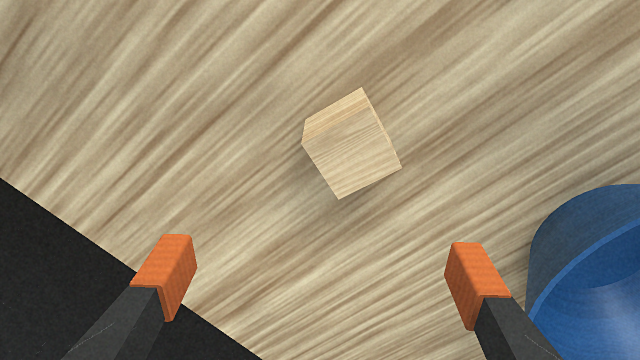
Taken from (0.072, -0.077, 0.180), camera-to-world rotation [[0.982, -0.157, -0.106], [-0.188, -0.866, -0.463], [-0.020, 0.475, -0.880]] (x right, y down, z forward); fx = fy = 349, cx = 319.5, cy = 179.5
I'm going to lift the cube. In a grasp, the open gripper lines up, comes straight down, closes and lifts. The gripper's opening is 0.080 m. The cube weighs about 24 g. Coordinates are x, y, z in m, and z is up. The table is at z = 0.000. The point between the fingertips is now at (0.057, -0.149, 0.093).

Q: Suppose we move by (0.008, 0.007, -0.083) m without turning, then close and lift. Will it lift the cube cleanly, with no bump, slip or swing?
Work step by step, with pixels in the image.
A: Open fingertips: (258, 134) and (413, 138)
Their height above the table: 0.010 m
Way in: clear.
The fingers overlap it by 0.024 m from their tips.
Width at the pads: 0.046 m
Once gripped, the pads press on it about 10° from head-on.
Weight: about 24 g
Center of mass: (350, 142), 0.000 m horizontally from the middle of where it's gripped
The pads can hold that.
Answer: Yes.
